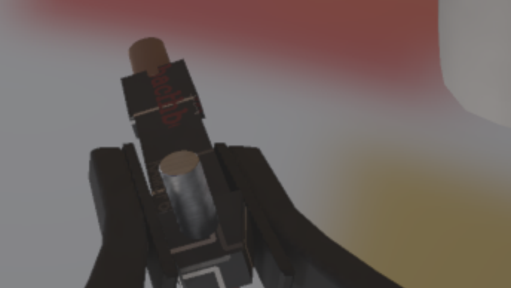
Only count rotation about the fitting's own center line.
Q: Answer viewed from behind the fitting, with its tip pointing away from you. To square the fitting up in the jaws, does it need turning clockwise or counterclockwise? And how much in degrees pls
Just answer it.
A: 21° clockwise
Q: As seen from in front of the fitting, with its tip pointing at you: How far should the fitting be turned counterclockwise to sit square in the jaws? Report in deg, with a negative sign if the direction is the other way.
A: 21
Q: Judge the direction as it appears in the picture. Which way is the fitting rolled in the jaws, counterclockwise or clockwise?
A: Counterclockwise
